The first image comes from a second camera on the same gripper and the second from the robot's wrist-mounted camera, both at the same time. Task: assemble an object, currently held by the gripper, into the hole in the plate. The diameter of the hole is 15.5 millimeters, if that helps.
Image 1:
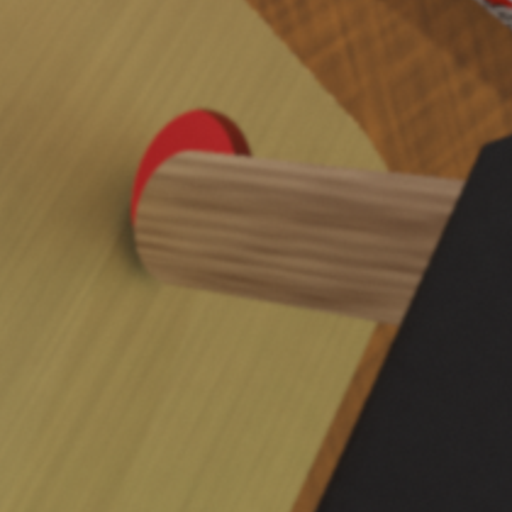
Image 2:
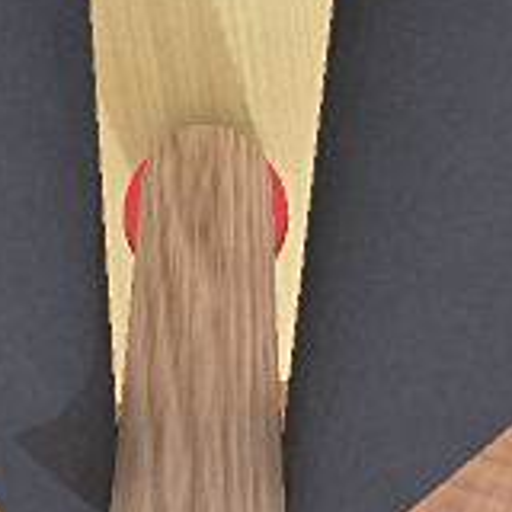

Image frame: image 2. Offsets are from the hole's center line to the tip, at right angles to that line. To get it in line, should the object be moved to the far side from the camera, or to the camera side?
To the far side from the camera, 2.9 mm.
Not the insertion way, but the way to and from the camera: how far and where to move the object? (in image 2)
2.9 mm farther from the camera
